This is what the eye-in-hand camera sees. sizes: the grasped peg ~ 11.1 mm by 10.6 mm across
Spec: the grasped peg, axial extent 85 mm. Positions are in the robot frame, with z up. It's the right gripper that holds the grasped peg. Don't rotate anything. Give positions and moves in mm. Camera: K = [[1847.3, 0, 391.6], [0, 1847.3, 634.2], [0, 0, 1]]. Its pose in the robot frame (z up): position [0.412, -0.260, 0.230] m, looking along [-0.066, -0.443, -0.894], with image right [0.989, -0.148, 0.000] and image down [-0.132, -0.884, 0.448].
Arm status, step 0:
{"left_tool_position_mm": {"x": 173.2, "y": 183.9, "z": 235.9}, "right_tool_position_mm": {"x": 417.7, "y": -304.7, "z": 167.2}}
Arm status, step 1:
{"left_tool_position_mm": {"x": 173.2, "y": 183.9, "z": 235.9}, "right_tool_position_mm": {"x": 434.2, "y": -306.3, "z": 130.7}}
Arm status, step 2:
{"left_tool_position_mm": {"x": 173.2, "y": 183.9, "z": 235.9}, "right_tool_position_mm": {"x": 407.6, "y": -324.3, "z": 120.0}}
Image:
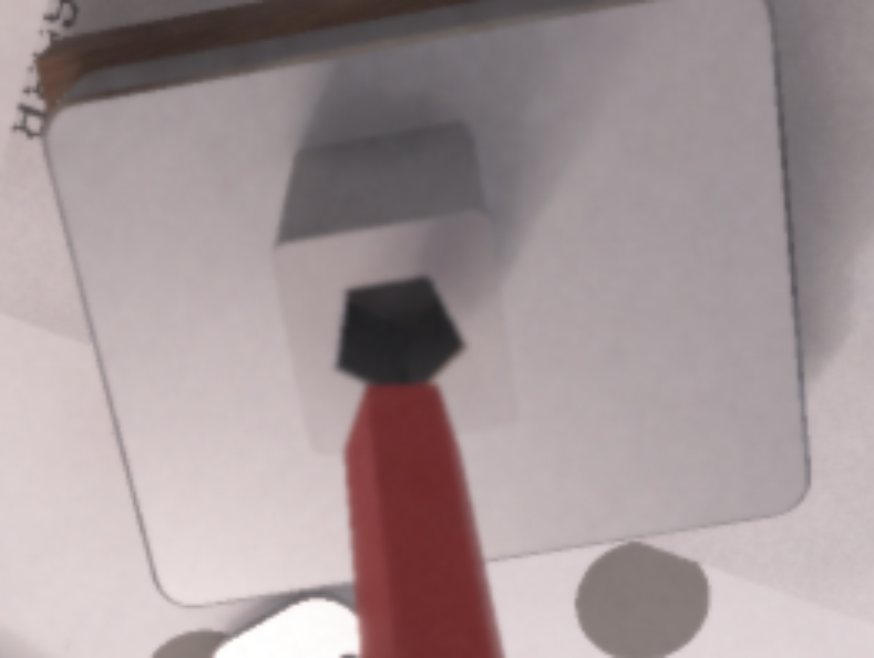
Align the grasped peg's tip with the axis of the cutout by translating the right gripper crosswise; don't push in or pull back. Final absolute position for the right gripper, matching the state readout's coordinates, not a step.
{"x": 407.9, "y": -319.3, "z": 120.0}
